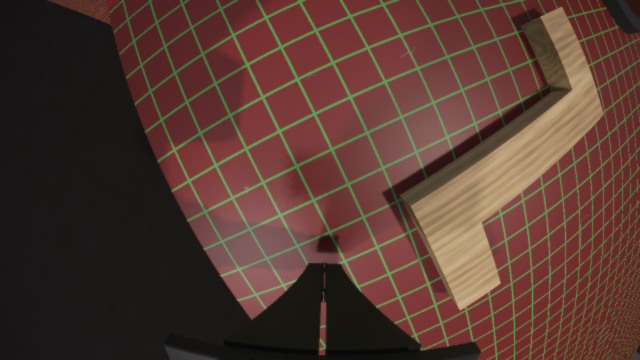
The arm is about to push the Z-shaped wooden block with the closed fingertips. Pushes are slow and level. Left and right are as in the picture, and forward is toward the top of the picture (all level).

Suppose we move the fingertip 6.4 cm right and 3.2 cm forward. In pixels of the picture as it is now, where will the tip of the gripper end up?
(450, 206)

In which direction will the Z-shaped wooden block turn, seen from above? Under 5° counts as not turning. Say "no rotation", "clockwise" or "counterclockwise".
no rotation

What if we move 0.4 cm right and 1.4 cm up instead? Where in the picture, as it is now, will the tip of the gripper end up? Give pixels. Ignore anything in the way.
(332, 280)
